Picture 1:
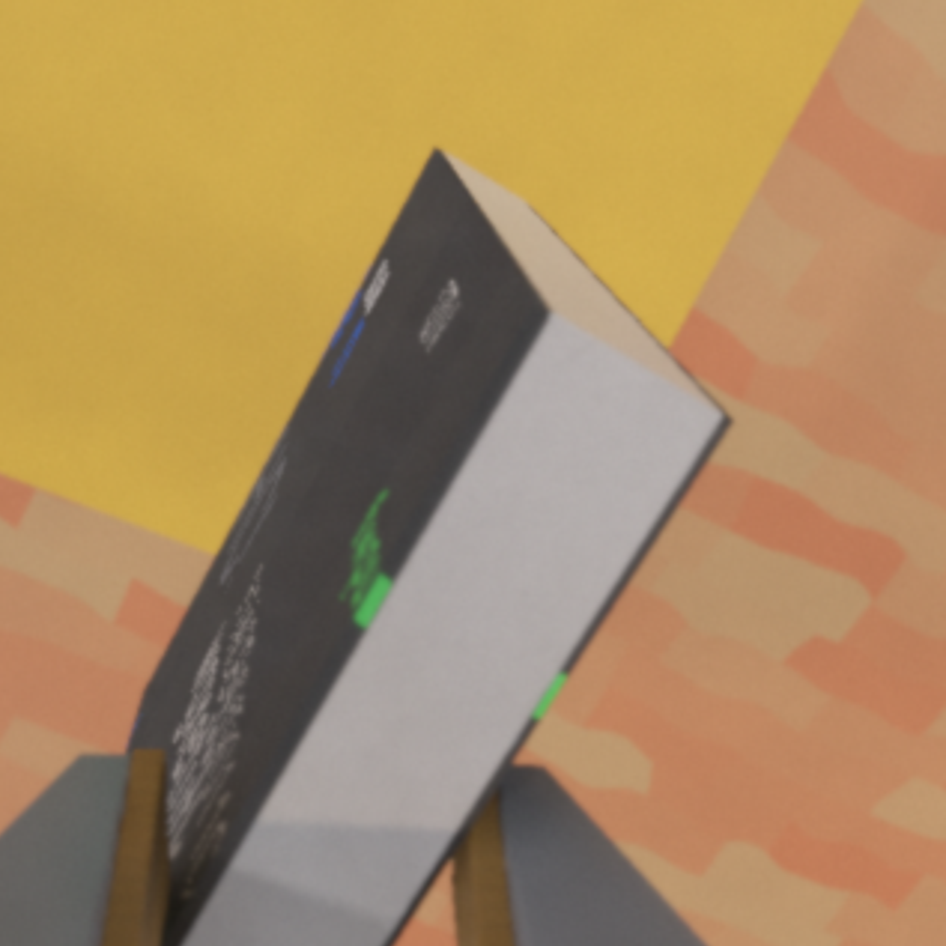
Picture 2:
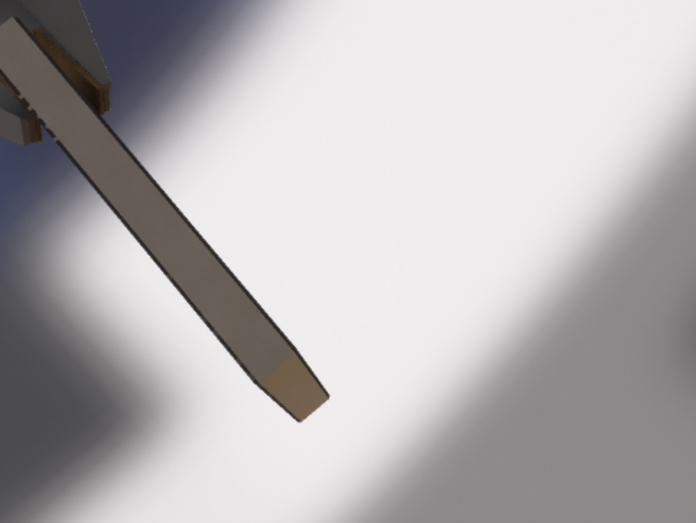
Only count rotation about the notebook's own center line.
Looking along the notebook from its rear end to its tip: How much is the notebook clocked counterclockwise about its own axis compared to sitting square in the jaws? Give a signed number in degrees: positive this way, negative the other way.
-27.2
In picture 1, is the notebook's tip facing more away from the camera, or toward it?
Away
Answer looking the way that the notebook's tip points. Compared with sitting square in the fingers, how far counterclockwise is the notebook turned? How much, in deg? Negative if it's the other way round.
-27.2
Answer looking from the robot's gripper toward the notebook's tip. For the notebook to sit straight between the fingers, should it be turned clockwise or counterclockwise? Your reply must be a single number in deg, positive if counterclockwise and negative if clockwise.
27.2
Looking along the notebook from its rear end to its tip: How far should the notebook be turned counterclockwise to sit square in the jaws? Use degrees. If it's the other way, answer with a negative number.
27.2
